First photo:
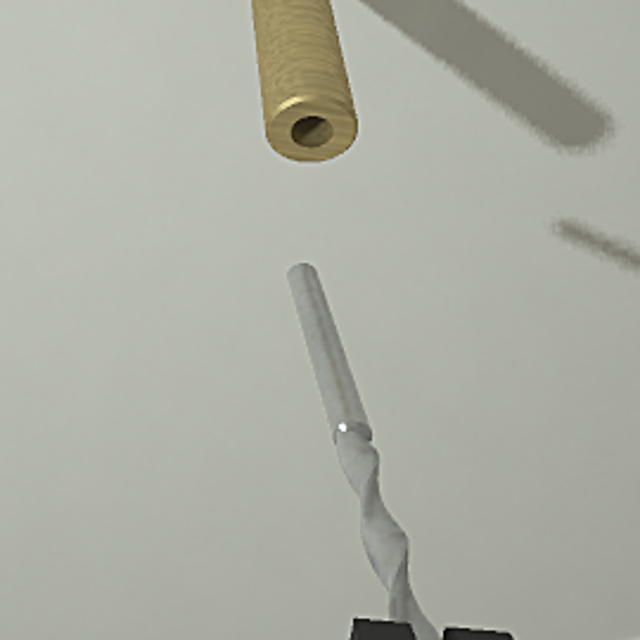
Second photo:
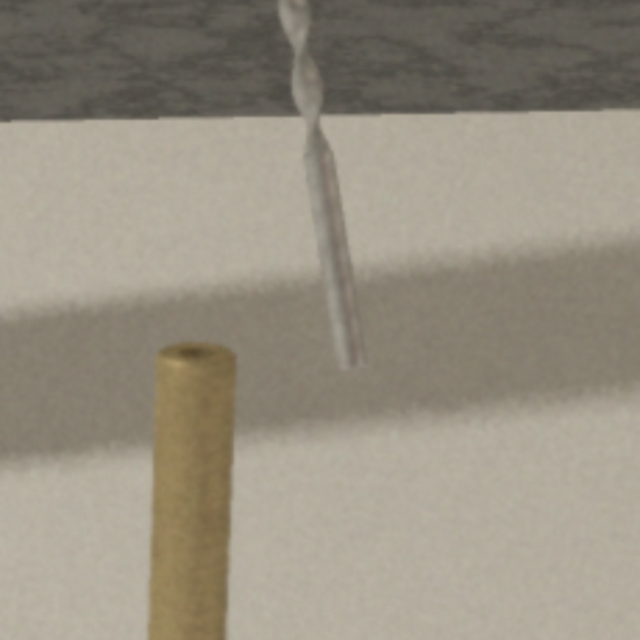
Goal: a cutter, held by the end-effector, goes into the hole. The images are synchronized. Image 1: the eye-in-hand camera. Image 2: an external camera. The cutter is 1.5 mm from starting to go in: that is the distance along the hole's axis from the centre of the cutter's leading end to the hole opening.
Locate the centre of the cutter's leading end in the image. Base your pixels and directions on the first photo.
(301, 274)
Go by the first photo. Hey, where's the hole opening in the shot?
(311, 132)
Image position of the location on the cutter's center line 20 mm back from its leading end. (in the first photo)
(341, 400)
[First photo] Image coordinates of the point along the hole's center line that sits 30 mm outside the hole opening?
(355, 392)
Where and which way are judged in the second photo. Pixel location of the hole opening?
(196, 352)
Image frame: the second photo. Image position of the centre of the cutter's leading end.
(352, 368)
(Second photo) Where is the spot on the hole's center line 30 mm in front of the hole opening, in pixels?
(205, 97)
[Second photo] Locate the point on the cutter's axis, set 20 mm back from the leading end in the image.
(324, 192)
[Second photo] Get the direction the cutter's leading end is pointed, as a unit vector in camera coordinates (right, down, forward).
[0.19, 0.97, 0.15]
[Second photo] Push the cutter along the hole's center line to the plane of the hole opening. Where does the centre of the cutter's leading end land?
(352, 380)
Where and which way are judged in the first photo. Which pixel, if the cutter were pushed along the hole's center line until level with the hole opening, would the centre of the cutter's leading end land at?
(300, 264)
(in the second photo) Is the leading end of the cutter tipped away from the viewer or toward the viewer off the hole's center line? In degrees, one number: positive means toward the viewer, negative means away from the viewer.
10
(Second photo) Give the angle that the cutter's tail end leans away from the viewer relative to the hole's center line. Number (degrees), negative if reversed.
10
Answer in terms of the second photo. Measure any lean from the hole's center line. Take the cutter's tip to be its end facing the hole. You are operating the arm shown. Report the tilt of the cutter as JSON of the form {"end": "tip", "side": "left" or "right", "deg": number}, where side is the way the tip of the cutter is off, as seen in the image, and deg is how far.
{"end": "tip", "side": "right", "deg": 12}
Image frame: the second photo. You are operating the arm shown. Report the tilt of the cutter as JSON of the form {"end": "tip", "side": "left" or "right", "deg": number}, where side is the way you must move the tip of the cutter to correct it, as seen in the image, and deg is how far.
{"end": "tip", "side": "left", "deg": 12}
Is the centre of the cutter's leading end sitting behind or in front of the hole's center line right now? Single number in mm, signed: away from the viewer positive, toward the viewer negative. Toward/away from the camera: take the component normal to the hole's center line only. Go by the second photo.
-8.8
